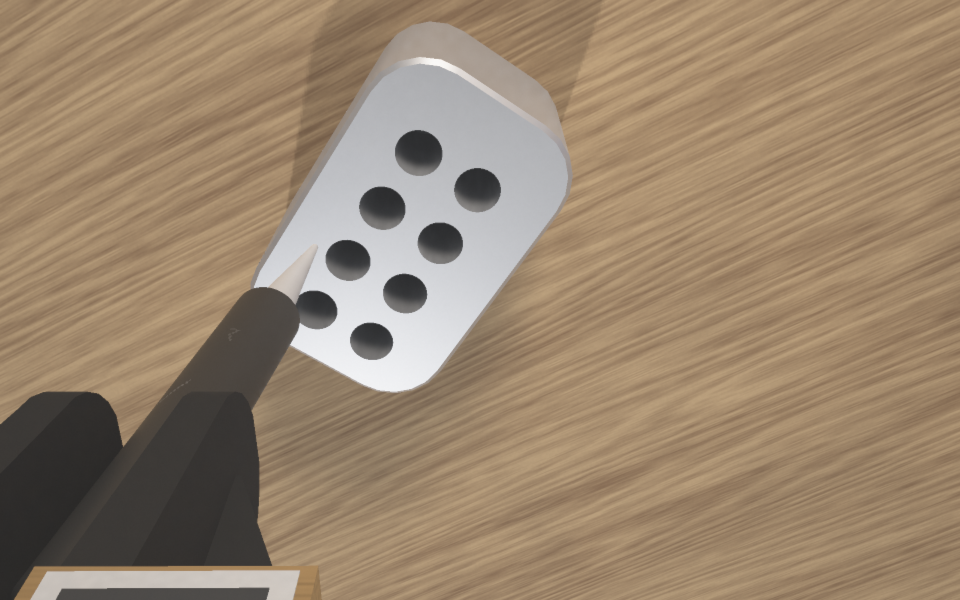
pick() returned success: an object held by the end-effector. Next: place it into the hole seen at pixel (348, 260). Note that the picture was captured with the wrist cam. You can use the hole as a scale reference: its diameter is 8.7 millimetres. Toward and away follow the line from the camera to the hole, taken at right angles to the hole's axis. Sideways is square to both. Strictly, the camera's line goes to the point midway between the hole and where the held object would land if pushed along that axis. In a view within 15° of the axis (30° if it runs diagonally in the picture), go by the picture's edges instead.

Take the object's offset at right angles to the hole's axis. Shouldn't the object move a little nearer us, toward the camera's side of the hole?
No
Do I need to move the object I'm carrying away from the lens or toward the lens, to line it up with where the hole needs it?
I need to move it away from the lens.
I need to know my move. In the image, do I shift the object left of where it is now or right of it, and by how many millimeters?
Right of it, 6.2 mm
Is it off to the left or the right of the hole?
left
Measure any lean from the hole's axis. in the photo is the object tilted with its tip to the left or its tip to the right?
right
